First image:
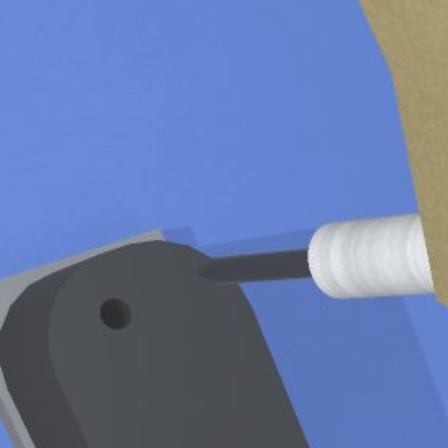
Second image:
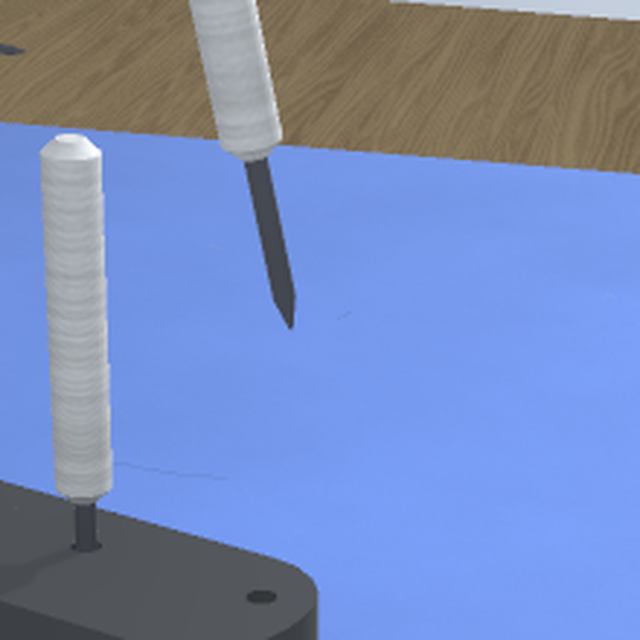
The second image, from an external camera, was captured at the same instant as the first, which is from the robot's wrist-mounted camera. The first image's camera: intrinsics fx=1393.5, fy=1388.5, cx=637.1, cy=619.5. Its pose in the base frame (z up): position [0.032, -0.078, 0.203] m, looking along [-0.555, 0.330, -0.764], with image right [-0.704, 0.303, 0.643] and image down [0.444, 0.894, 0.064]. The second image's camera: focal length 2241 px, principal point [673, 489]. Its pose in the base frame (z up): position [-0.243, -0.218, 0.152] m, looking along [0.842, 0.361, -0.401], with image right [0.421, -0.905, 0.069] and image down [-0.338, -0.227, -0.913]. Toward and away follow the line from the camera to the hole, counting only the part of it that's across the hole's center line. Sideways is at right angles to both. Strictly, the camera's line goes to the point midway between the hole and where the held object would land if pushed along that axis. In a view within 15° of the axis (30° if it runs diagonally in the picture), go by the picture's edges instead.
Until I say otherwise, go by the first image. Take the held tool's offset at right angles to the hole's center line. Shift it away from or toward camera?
Away
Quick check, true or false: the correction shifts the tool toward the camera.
False
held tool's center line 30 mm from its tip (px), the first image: [383, 257]
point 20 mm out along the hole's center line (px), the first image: [178, 296]
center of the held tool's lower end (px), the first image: [193, 273]
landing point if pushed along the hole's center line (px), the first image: [82, 308]
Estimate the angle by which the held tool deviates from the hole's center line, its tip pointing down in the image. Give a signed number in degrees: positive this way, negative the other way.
-7
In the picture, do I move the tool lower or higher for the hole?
Move it lower in the picture.
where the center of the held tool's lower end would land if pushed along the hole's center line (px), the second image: [290, 590]
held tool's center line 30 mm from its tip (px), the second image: [240, 86]
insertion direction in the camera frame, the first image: [-0.64, -0.06, 0.76]
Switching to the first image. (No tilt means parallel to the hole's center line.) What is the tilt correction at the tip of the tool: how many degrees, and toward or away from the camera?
9° away from the camera
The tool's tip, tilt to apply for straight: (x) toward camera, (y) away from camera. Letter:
y
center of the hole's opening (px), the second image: [261, 597]
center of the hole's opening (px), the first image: [115, 314]
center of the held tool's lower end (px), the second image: [291, 329]
